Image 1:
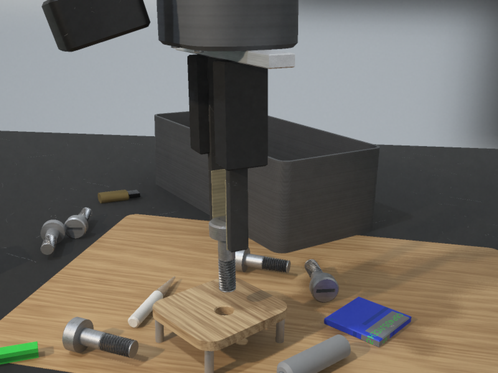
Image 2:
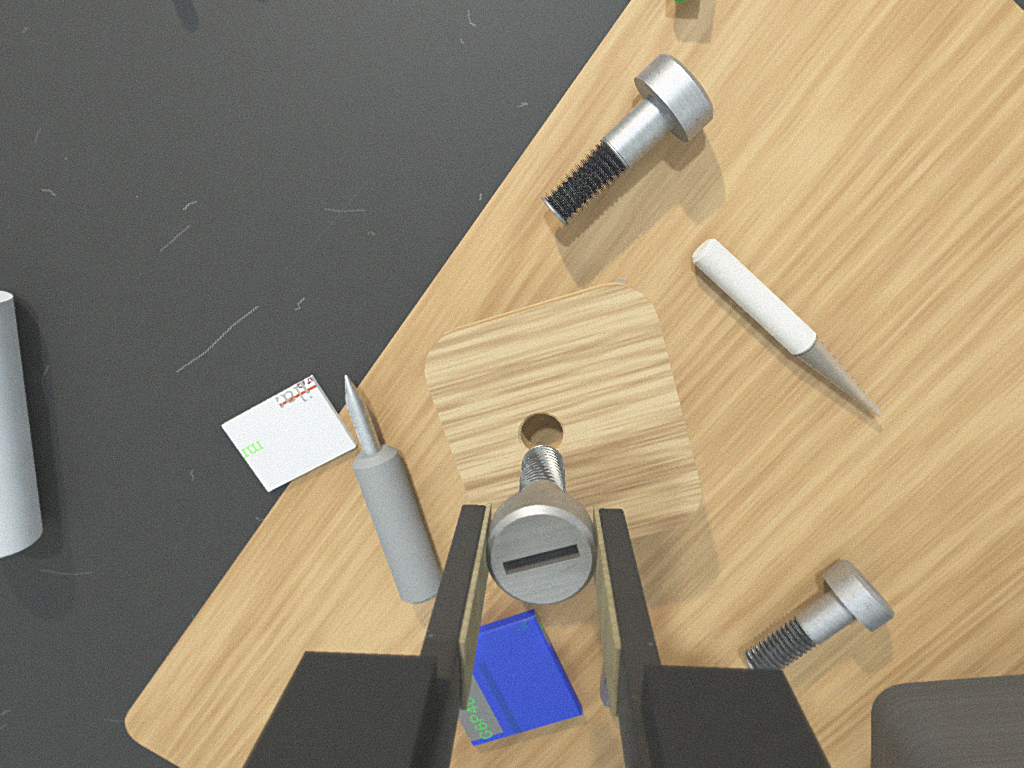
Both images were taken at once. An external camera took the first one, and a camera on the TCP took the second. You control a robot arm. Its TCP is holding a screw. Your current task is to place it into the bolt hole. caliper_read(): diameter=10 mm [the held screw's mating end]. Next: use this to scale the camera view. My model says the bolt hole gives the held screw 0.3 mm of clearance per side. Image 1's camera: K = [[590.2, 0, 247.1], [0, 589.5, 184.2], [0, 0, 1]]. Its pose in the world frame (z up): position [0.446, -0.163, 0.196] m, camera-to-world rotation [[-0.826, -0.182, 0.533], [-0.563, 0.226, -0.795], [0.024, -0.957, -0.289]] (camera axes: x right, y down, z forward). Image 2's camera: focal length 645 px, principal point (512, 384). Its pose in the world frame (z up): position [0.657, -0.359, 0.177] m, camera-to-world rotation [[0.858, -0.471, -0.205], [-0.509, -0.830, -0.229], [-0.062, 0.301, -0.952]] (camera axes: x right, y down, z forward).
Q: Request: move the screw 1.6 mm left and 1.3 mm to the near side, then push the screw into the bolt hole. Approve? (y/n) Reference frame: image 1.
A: Yes. It's already straight, so go ahead.
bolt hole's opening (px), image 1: (224, 310)
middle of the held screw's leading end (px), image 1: (227, 288)
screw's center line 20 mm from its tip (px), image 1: (226, 256)
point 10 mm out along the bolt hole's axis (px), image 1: (224, 294)
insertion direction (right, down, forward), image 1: [-0.02, 0.96, 0.29]
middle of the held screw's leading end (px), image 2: (542, 464)
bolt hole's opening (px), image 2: (541, 434)
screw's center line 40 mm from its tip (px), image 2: (541, 555)
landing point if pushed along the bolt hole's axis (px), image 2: (543, 442)
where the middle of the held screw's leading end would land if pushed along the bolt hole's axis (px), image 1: (227, 309)
